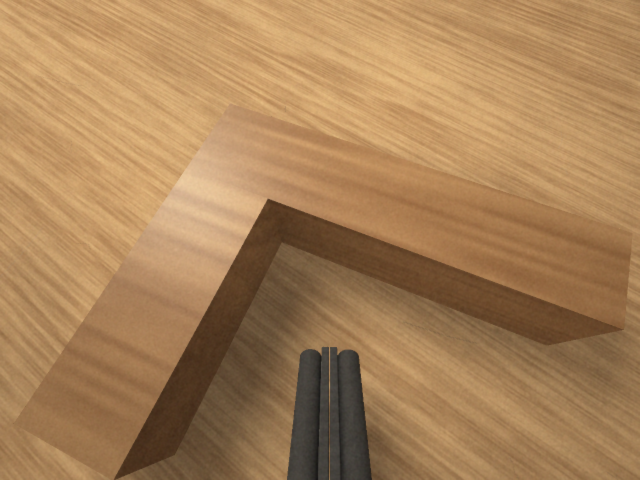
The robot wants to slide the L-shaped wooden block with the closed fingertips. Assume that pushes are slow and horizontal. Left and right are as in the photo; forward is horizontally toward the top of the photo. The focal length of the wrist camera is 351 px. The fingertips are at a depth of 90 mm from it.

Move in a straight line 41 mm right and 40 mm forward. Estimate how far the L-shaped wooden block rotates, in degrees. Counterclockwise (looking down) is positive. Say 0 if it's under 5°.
20

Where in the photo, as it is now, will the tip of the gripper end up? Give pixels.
[465, 234]

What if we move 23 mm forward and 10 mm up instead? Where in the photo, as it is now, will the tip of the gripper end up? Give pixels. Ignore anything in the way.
[328, 280]

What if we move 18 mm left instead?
[259, 378]
